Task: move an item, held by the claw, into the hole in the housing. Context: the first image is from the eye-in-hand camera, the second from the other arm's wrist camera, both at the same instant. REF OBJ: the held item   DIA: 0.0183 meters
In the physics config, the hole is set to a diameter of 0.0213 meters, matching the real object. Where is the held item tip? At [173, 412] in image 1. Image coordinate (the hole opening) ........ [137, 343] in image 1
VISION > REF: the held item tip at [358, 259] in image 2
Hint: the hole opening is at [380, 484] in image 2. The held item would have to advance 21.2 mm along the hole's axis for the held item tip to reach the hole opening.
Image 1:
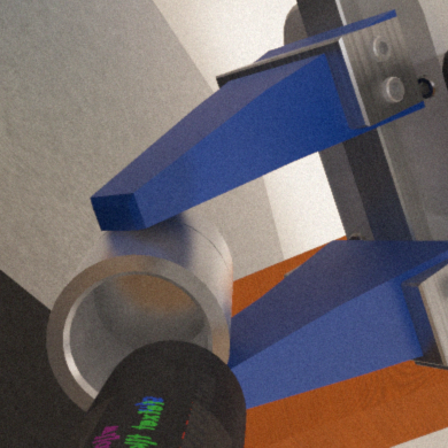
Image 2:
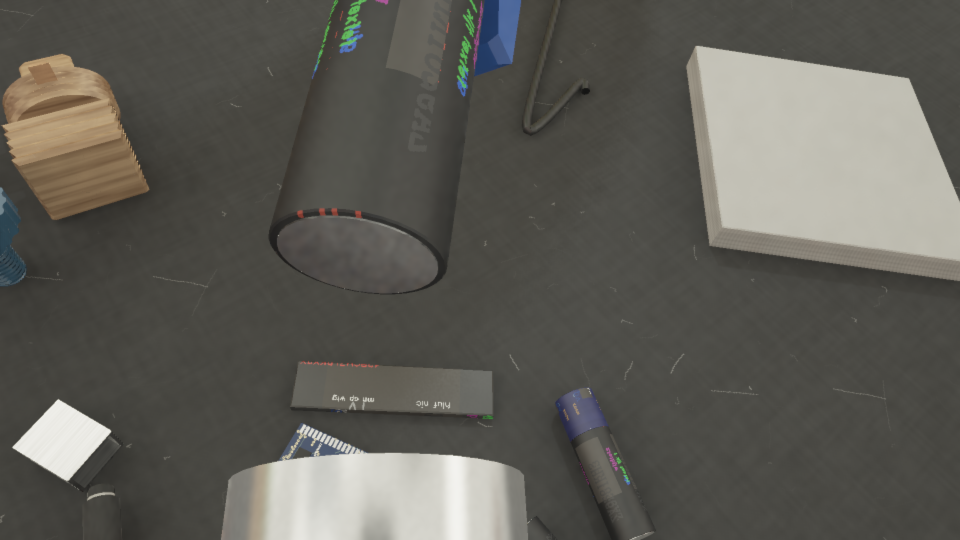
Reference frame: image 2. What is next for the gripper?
Tilt the item's back end 8° left and 2° away from the camera, pivoting on its leading end. Move the item 3.1 mm right and 6.8 mm away from the camera. Then push it straight in.
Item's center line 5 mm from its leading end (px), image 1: [167, 428]
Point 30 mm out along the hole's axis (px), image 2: [388, 221]
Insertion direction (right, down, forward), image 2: [0.04, 0.89, -0.46]
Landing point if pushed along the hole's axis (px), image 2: [347, 471]
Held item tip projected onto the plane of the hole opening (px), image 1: [186, 340]
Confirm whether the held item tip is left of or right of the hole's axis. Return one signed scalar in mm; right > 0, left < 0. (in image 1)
7.1
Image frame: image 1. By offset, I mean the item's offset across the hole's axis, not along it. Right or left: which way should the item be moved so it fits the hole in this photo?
left
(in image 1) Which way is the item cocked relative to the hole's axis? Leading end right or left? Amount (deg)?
4° right
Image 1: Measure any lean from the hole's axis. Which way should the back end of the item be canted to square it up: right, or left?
It should be canted right.
